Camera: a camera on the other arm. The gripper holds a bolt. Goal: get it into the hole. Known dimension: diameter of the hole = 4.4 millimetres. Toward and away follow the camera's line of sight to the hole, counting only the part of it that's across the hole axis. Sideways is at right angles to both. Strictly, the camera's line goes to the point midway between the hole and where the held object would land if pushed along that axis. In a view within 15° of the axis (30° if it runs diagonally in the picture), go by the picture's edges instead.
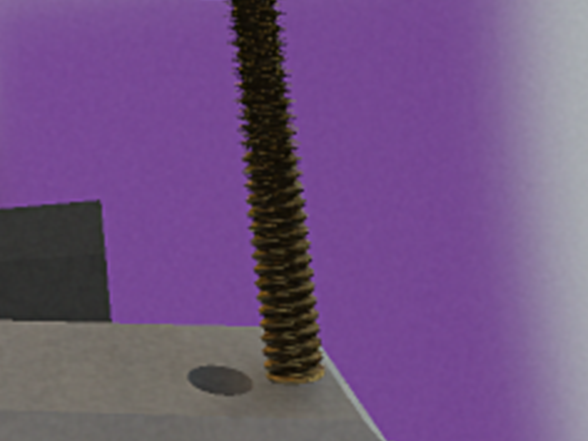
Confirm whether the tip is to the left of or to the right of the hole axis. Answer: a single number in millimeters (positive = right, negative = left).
5
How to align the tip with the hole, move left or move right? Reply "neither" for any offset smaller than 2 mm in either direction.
left
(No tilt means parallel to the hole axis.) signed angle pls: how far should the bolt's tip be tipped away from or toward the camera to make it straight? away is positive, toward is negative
+10°
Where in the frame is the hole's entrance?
(220, 380)
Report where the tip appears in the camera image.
(295, 377)
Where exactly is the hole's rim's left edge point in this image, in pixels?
(187, 375)
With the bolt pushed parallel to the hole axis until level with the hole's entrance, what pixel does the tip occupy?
(294, 385)
